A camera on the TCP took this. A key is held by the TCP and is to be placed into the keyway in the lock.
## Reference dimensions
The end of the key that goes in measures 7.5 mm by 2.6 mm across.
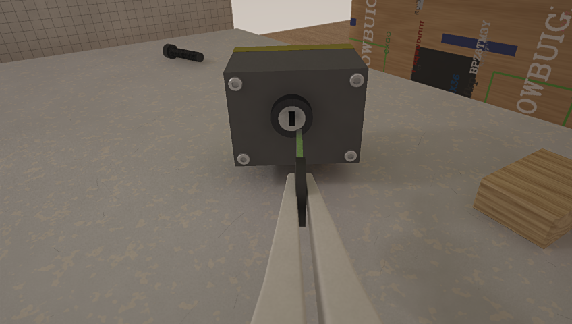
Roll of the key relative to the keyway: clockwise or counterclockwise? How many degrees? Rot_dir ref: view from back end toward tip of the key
Clockwise, 1°
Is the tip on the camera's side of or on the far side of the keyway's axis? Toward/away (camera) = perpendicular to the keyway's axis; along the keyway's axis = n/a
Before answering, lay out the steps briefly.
Tip at [299, 131], keyway at [291, 118]
Gap along the axis ≈ 9.1 mm
Pushed straight in, it lands at [298, 123]
Its miss has a component of 5.4 px away from the camera
Scale that way ≈ 1.82 px/mm
Offset = 5.4 / 1.82 = 3.0 mm
=> Far side
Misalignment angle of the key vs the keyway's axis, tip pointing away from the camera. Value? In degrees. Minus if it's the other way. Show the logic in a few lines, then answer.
If it were straight, the key would be seen about 27° from end-on
It's seen about 34° from end-on
Its back end leans 34 - 27 = 7° away from the camera, so its tip points towards the camera
=> -7
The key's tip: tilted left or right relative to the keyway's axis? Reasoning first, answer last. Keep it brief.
Tip at [299, 131]
50 mm back along its center line: [300, 209]
If it were straight, that would be at [305, 195]
The difference has a component of 5.3 px left
At about 2.77 px/mm, that's 5.3 / 2.77 = 1.9 mm
Its back end leans asin(1.9 / 50) = 2° that way, so its tip points right
=> Right
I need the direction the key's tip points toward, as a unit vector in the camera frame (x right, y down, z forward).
[0.02, -0.63, 0.77]
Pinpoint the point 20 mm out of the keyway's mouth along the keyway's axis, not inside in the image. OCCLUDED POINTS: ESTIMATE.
[292, 137]
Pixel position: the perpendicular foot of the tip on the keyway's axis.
[292, 126]
